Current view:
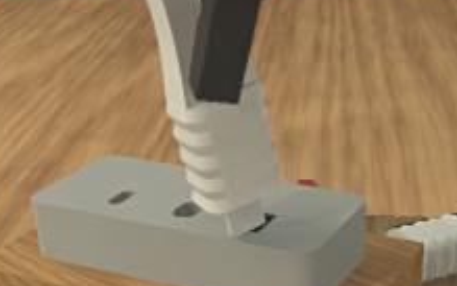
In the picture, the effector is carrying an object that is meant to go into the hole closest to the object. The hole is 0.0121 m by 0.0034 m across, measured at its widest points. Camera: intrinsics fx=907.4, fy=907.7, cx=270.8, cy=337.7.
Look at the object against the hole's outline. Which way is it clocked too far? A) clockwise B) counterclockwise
A

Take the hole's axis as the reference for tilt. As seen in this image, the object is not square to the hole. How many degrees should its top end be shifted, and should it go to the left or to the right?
10 degrees, to the right

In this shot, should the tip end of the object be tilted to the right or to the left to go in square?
It should be tilted to the left.

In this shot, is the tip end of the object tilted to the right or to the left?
It's tilted to the right.

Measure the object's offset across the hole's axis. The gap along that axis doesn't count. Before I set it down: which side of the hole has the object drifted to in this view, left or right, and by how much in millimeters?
Left, 4 millimeters

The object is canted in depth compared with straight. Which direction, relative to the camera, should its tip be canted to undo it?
Toward the camera

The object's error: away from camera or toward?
Toward the camera.

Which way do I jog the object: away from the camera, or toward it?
away

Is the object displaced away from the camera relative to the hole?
No

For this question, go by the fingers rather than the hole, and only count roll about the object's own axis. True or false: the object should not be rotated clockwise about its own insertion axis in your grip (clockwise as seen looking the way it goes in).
False
